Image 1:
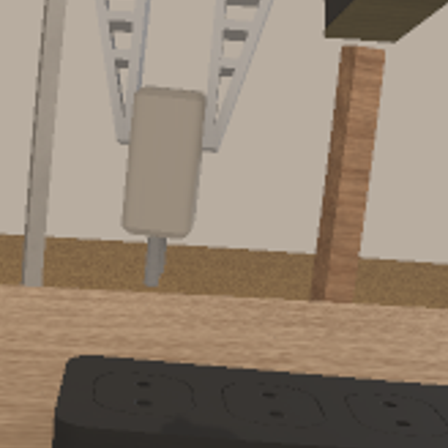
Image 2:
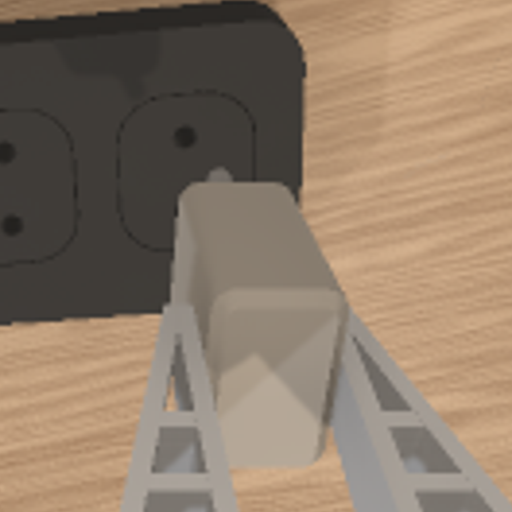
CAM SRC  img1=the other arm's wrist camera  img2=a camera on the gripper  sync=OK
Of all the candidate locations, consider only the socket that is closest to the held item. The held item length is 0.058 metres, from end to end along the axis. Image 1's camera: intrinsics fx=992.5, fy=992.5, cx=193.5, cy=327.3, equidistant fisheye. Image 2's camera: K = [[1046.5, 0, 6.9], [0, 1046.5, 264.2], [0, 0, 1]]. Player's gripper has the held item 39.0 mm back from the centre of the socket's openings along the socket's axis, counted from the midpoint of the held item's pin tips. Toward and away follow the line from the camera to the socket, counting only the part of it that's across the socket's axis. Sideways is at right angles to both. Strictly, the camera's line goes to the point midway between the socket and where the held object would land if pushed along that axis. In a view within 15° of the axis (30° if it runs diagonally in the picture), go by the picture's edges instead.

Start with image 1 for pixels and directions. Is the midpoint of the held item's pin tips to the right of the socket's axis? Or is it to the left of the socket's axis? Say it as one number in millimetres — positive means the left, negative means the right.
0

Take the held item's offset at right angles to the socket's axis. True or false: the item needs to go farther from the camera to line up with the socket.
True
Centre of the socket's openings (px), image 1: [143, 393]
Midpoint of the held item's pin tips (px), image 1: [153, 279]
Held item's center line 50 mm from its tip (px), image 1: [170, 115]
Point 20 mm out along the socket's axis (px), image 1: [149, 333]
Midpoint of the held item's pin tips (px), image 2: [214, 222]
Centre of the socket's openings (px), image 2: [186, 175]
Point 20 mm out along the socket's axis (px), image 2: [198, 211]
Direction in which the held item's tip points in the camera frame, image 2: [0.02, -0.47, 0.88]
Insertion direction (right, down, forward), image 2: [0.02, -0.47, 0.88]
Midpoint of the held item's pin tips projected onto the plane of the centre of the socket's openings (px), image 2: [188, 148]
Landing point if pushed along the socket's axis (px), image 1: [142, 399]
